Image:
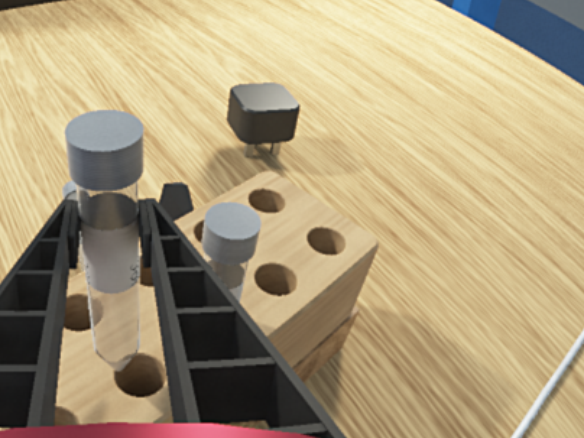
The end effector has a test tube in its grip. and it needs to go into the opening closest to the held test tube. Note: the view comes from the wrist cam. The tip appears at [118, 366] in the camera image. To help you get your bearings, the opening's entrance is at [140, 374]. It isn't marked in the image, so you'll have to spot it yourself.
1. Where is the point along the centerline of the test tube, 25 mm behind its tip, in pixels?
[115, 318]
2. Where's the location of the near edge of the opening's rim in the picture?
[139, 396]
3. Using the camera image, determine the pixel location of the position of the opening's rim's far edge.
[140, 353]
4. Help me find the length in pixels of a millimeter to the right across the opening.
3.0
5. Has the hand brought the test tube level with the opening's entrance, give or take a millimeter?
No
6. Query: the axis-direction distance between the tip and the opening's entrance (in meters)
0.006
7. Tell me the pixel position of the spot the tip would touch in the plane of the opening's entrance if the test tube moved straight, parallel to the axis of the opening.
[118, 376]
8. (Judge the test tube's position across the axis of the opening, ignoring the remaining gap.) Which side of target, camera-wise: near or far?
Near.
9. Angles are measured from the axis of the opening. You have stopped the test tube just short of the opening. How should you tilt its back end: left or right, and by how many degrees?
Right, 2°
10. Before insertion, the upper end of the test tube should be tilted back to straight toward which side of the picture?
Right
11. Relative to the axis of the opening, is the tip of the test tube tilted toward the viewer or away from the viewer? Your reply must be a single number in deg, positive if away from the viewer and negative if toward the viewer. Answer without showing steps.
0
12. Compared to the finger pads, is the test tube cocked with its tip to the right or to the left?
Right
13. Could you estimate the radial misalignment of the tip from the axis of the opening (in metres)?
0.007
